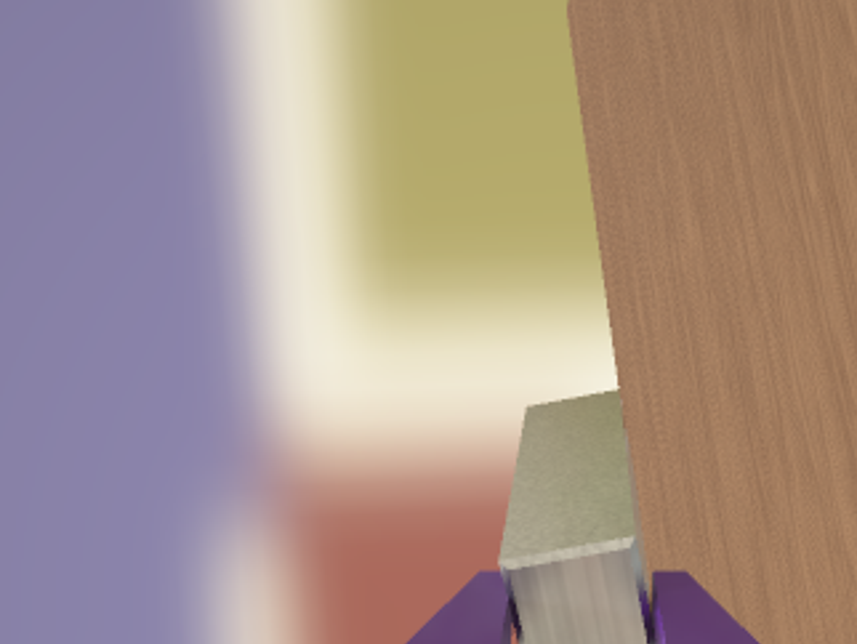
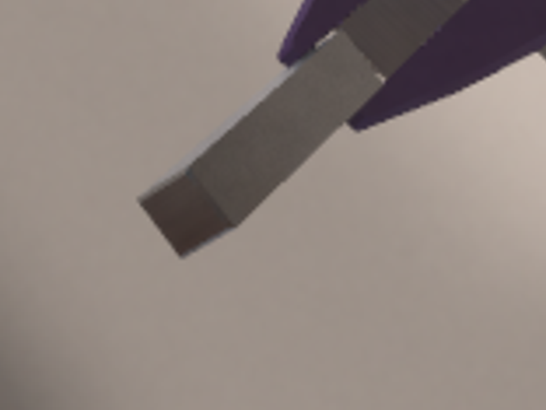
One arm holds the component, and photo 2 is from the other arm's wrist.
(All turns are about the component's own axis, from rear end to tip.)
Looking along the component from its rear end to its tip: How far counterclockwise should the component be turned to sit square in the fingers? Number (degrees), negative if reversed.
-11.0

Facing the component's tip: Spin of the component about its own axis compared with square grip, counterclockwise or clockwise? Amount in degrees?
Clockwise, 11.0°
